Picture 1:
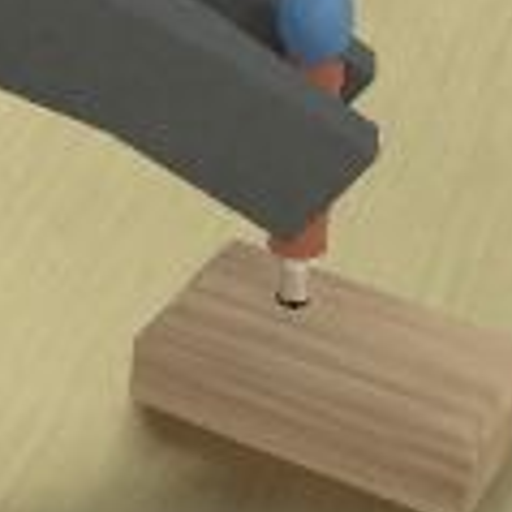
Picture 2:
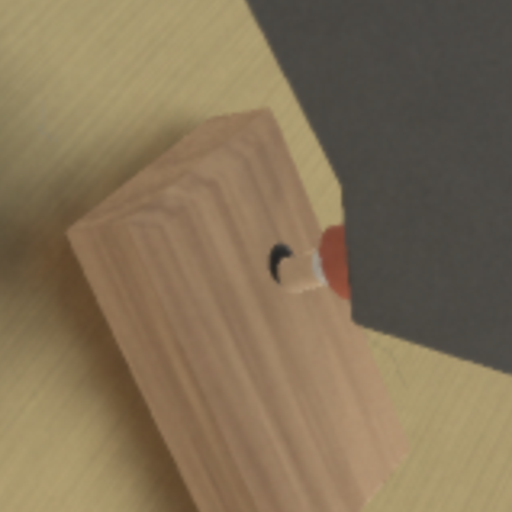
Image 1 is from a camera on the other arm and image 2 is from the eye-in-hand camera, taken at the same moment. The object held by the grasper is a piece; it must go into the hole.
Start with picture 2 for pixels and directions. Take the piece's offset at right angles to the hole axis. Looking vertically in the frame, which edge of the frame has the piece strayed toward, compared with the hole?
The bottom edge
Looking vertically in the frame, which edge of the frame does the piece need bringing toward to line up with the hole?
The top edge
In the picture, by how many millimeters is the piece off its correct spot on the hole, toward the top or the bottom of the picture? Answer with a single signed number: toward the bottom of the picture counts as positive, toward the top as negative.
+1 mm
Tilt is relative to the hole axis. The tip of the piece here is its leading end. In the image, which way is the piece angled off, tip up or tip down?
Tip down
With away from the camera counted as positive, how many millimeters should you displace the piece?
1 mm
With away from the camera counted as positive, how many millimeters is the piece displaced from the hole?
-1 mm
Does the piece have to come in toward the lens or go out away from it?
out
